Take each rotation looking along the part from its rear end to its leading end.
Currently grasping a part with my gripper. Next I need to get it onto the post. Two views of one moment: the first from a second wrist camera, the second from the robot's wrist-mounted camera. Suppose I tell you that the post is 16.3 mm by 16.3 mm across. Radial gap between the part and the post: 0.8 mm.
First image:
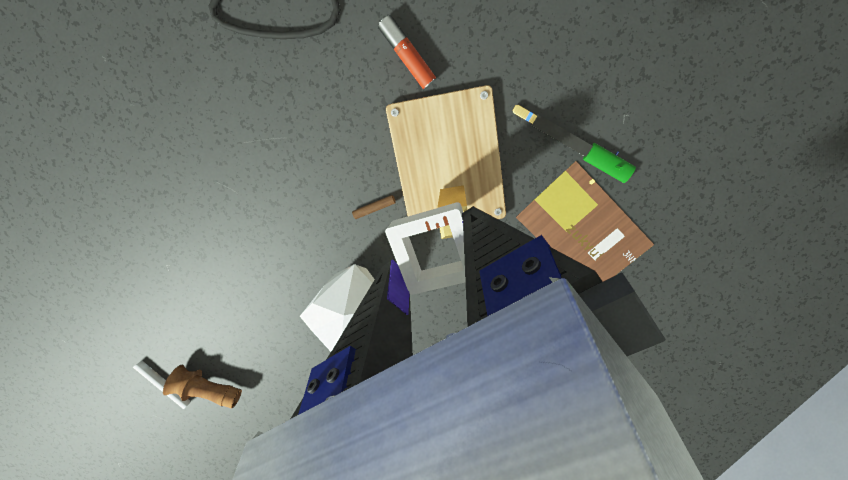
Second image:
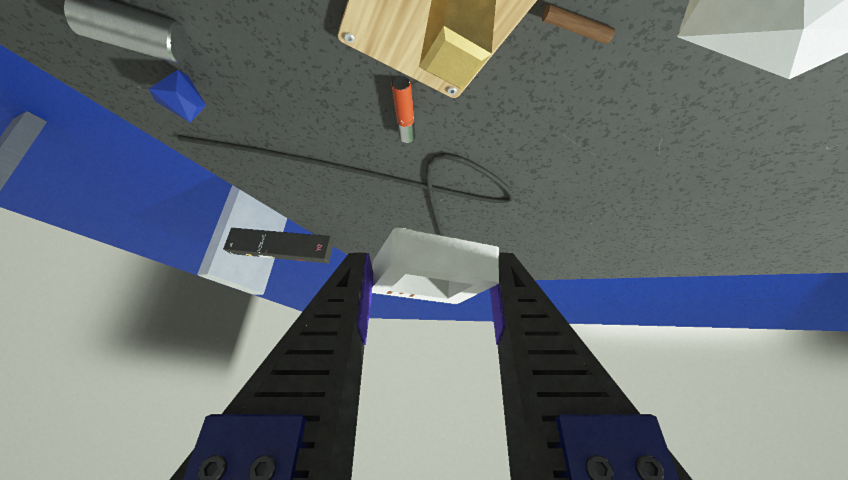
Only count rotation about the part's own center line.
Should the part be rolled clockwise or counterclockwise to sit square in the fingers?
Counterclockwise
